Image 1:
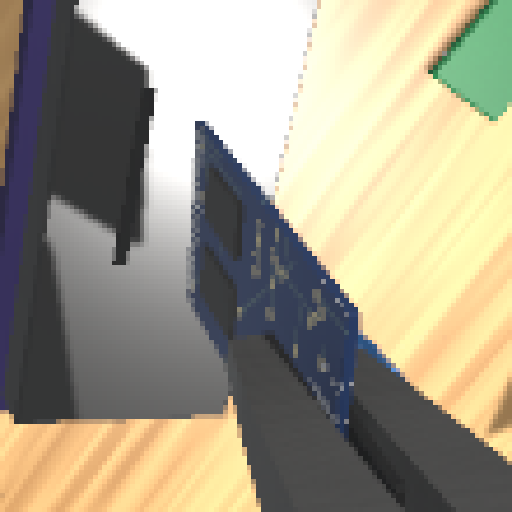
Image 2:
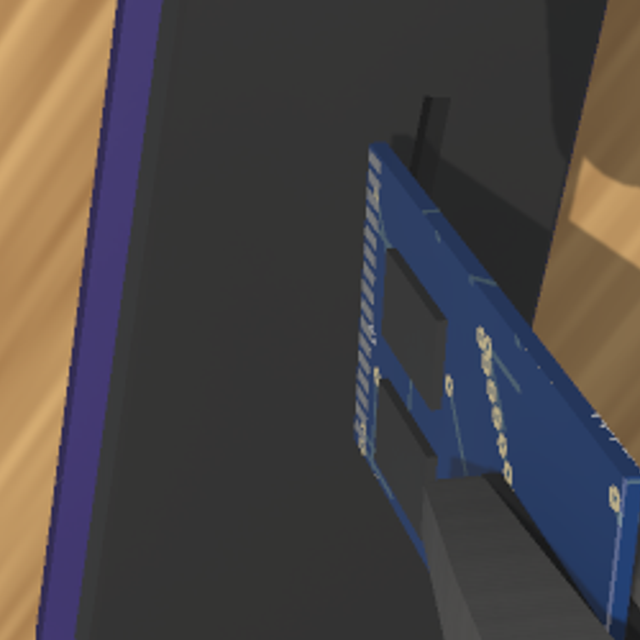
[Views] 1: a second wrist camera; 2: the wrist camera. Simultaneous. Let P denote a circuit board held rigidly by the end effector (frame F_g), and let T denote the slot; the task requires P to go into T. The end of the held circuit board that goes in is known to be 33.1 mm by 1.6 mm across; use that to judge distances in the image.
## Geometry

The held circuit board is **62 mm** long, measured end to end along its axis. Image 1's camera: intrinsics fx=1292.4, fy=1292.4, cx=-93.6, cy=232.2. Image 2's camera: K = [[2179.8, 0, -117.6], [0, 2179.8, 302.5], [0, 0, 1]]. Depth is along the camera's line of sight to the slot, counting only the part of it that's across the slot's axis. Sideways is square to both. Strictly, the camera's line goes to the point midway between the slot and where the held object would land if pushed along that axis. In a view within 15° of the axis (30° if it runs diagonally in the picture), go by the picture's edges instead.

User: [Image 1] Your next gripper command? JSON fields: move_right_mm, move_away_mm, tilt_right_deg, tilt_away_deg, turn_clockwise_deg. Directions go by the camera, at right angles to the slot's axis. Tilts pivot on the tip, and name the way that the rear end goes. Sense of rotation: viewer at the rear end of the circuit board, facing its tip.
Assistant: {"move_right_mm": -4.9, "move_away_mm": -4.9, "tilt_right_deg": 3, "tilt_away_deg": 3, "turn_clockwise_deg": 7}

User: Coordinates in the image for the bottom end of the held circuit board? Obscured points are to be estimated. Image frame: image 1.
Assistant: x=195, y=211

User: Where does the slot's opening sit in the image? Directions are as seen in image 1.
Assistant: x=133, y=180

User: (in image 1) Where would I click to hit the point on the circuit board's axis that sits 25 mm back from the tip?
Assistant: x=244, y=284

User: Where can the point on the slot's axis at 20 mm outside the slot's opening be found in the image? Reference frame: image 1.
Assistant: x=173, y=232

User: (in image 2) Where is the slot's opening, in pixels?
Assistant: x=407, y=249

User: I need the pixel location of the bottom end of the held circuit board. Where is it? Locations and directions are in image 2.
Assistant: x=368, y=294

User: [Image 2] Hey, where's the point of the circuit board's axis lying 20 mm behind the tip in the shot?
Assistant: x=432, y=391

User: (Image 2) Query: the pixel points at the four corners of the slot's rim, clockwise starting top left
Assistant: x=424, y=96, x=451, y=97, x=391, y=393, x=365, y=392

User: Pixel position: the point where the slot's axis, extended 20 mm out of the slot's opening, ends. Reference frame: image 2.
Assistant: x=456, y=336

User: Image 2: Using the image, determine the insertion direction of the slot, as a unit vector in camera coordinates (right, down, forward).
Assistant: [-0.02, -0.44, 0.90]

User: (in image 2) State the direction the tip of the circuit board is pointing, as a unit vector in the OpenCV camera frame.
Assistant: [-0.09, -0.45, 0.89]

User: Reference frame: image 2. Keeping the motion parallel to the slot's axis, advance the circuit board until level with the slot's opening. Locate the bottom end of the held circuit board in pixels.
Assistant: x=343, y=243

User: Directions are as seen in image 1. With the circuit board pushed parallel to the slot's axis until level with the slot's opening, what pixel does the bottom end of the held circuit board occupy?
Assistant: x=170, y=181

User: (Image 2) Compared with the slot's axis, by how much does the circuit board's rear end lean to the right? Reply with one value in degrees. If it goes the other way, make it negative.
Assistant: 3

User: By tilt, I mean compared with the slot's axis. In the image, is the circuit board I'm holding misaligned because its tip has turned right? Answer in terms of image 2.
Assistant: No
